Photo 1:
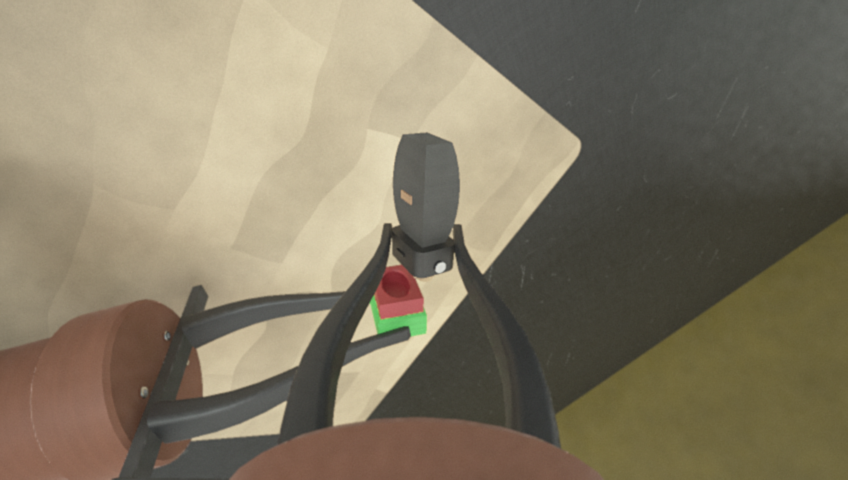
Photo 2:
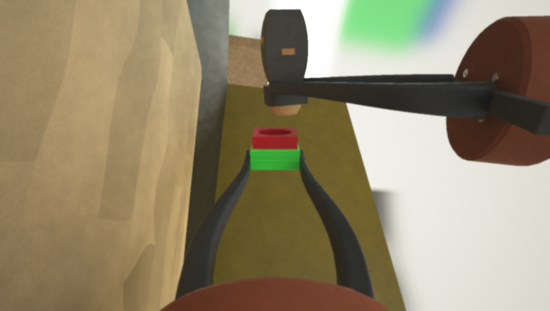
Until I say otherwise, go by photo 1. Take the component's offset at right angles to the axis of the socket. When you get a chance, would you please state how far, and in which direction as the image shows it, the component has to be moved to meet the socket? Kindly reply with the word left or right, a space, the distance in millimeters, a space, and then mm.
left 12.6 mm

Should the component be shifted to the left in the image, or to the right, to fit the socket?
It should be shifted to the left.

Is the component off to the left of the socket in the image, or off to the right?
It's off to the right.

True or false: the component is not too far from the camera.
True

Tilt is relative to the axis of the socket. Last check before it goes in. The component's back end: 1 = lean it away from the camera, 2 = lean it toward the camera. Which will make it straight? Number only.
2

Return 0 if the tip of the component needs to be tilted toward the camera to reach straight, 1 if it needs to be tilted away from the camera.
1

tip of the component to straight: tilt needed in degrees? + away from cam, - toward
+3°

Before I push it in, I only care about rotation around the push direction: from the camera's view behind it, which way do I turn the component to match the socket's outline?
Clockwise

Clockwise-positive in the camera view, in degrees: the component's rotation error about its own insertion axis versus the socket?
-14°

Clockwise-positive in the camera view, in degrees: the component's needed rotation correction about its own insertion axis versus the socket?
14°

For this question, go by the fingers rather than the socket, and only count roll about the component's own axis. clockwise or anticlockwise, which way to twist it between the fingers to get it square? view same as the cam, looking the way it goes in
clockwise
